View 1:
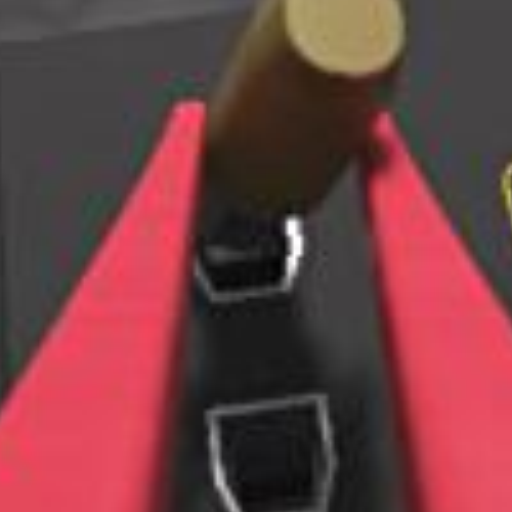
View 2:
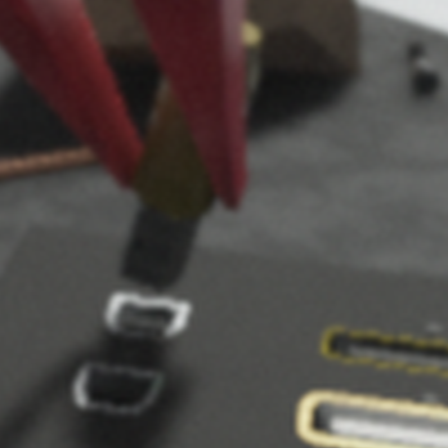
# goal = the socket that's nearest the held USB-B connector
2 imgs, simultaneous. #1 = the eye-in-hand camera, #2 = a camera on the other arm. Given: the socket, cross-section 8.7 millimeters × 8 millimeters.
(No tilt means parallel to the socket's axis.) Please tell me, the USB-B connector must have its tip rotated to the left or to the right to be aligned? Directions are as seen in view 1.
To the right.
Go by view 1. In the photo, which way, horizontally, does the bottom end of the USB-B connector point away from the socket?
Left
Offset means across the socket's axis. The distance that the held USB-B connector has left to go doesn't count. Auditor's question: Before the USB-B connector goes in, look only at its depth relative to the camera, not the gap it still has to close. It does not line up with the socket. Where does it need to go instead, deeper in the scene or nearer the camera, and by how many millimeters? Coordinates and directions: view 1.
Nearer the camera, 1 mm
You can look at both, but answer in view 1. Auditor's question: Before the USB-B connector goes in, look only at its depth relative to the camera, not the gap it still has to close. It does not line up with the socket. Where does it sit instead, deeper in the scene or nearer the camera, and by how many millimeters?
Deeper in the scene, 1 mm
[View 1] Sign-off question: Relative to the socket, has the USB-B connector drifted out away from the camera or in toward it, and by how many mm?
Out away from the camera, 1 mm
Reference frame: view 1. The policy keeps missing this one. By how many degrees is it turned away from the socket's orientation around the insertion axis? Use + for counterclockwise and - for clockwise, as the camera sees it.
-8°
